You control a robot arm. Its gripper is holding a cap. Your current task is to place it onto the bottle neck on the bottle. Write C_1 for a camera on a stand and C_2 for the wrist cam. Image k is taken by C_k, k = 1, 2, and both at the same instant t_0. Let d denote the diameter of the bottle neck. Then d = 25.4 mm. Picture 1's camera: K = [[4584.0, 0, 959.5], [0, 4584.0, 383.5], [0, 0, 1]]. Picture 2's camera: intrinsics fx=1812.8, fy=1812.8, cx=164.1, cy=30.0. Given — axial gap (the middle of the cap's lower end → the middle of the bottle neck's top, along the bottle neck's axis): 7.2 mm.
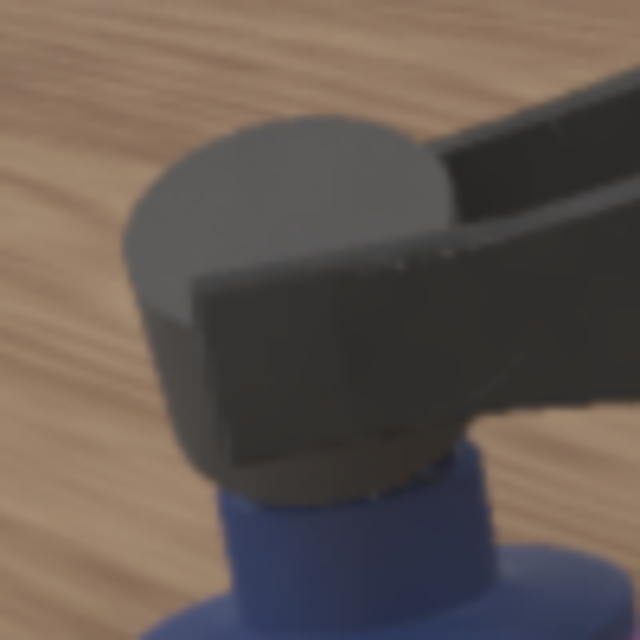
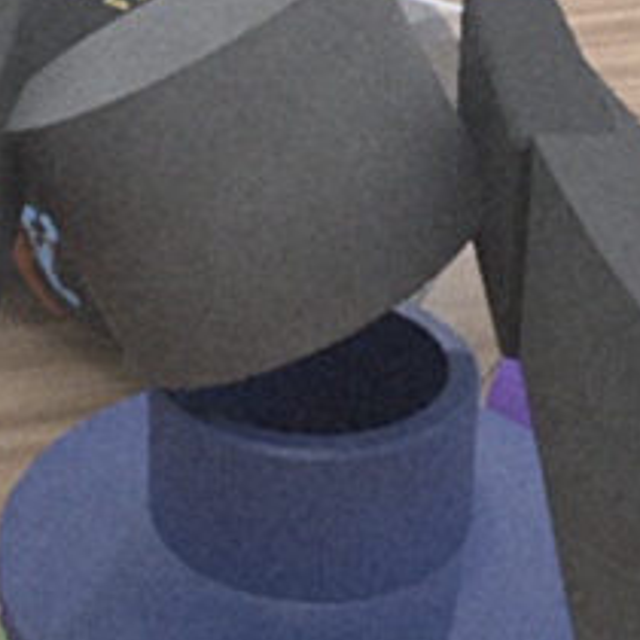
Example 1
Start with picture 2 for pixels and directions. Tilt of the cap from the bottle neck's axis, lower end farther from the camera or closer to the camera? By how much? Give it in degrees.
6° closer

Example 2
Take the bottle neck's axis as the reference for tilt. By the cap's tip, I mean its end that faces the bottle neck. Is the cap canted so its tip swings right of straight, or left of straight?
Right

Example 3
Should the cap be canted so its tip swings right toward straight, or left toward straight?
Left
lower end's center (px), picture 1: (331,395)
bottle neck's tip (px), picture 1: (347,467)
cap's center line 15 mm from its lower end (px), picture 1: (301,276)
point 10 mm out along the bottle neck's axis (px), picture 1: (330,365)
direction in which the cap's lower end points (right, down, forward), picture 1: [0.09, 0.73, 0.68]
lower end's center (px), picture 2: (310,272)
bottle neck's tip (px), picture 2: (312,359)
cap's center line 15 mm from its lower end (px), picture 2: (218,101)
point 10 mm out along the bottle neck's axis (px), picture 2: (315,242)
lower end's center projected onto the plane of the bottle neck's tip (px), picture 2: (308,356)
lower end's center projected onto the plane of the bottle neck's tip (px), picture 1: (344,468)
